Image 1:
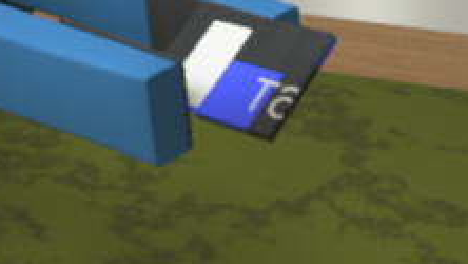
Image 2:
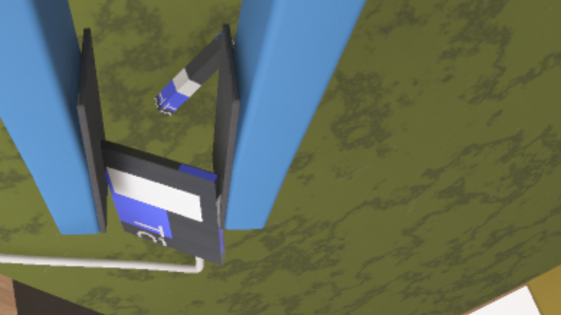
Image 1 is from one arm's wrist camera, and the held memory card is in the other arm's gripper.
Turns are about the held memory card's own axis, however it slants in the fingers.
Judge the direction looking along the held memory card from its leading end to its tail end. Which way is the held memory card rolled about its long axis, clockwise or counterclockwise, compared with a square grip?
Counterclockwise
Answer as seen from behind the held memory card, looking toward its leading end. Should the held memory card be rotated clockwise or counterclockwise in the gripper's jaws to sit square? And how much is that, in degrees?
Counterclockwise, 26.6°
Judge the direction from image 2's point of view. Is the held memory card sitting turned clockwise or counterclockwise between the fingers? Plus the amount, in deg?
Clockwise, 26.6°
